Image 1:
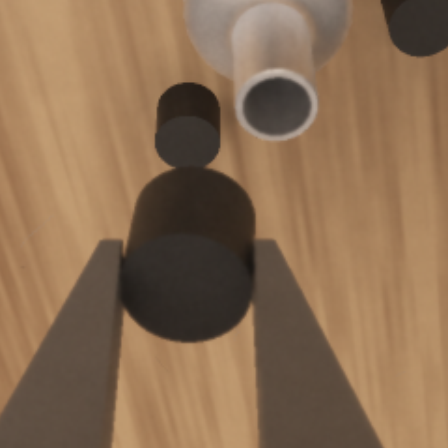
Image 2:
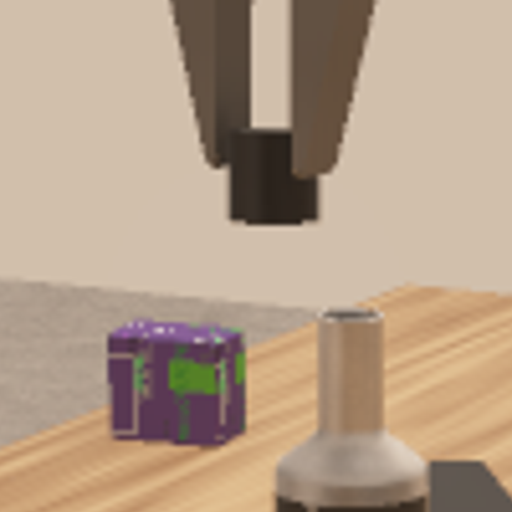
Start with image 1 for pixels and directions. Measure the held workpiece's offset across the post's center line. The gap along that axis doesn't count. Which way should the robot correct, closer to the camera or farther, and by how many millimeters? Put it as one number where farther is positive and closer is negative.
-6 mm

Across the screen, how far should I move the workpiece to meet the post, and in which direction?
12 mm to the right

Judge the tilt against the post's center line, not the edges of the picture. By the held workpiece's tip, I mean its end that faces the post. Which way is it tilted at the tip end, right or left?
right

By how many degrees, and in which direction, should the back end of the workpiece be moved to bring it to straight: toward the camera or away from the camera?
5°, away from the camera

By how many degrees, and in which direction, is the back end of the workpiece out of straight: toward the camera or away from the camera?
5°, toward the camera

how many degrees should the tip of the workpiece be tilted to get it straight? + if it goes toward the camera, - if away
+5°
